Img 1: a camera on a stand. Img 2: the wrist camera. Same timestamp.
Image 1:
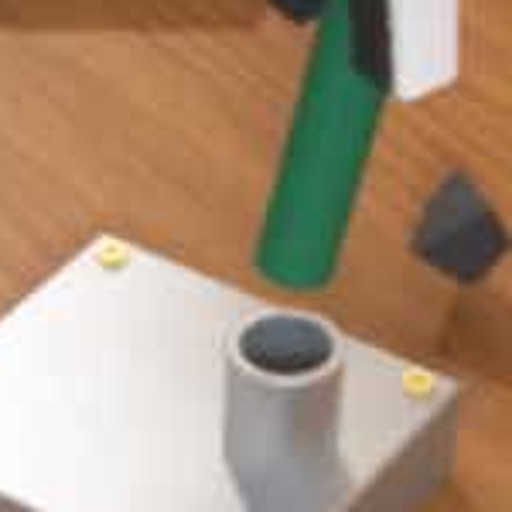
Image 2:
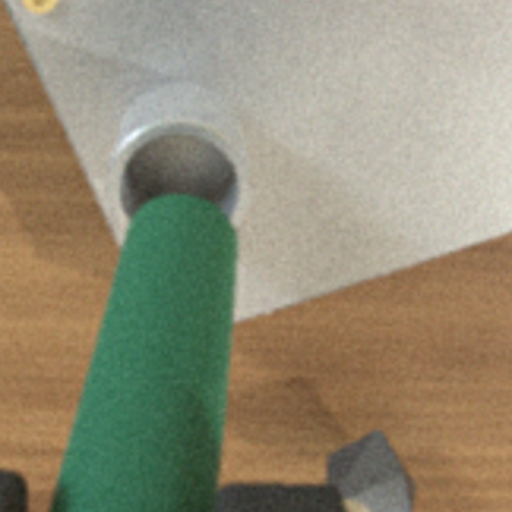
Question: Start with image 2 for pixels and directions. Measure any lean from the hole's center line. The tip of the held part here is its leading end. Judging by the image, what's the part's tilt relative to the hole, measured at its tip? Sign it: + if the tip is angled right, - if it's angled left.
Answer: 4°

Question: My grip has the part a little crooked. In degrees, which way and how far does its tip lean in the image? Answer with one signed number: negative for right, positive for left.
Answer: -4°

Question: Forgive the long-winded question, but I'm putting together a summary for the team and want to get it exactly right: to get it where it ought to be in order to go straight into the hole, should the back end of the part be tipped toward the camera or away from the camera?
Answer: Toward

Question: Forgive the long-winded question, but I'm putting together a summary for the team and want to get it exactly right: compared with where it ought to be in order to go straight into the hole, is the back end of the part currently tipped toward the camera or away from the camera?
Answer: Away

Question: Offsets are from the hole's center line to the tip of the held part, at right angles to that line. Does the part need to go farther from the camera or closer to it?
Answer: Closer to the camera, by 1 mm.

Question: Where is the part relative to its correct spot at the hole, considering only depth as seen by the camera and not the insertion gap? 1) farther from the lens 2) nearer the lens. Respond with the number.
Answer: 1

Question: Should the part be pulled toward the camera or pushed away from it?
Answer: pulled
